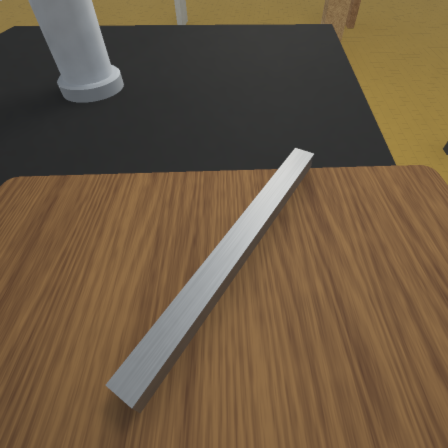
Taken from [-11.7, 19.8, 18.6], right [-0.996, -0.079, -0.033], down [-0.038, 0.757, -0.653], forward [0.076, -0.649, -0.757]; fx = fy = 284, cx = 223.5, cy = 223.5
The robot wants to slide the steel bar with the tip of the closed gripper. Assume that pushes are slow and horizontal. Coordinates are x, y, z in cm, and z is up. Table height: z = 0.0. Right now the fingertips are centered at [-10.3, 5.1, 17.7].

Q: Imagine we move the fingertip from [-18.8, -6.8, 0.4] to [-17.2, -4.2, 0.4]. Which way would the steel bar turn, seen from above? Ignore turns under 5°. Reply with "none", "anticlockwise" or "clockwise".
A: none
